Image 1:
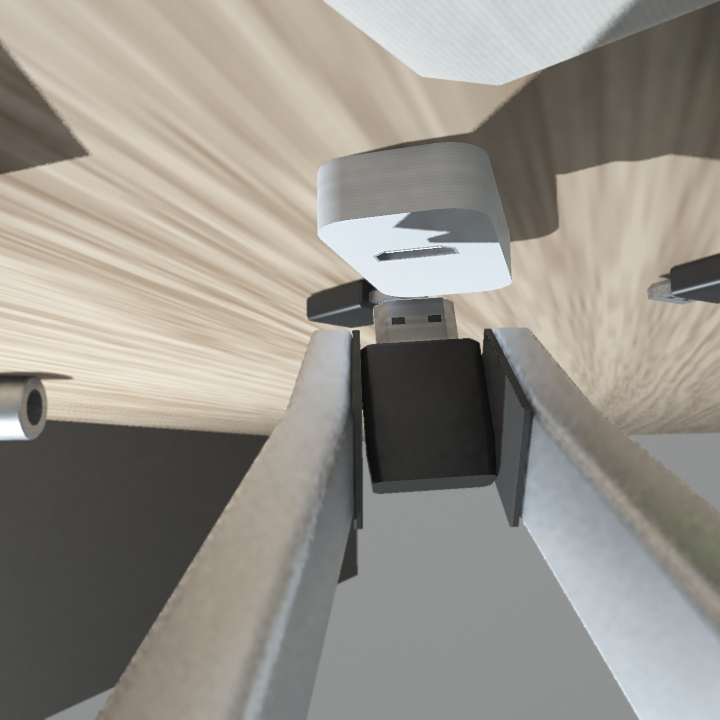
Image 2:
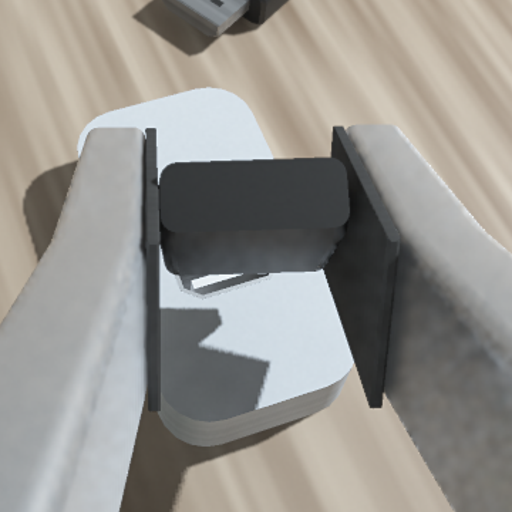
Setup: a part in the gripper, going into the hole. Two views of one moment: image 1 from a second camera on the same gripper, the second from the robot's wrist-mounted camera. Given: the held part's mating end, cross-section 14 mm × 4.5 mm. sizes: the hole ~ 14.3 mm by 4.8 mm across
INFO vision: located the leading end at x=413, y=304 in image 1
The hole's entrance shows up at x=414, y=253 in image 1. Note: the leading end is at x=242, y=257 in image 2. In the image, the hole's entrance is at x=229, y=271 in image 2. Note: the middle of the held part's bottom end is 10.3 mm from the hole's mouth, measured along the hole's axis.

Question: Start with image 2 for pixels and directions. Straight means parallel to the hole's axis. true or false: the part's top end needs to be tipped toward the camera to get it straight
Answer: false
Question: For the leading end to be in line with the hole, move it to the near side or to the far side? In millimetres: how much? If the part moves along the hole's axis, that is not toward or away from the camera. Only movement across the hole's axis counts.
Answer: far side, 3.1 mm
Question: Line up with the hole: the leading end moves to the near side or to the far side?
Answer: far side
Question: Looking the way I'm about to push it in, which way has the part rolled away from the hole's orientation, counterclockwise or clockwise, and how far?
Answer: Clockwise, 18°.
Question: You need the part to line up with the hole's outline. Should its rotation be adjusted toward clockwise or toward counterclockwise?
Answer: It should be adjusted toward counterclockwise.
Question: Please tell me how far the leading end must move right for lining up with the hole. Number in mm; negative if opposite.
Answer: -1.4
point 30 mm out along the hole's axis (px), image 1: x=418, y=418
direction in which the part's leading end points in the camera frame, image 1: [-0.07, -0.90, 0.42]
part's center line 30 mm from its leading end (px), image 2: x=252, y=199
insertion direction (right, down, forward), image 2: [0.00, 0.55, 0.84]
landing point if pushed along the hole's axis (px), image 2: x=236, y=291
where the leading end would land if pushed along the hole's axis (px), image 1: x=411, y=247
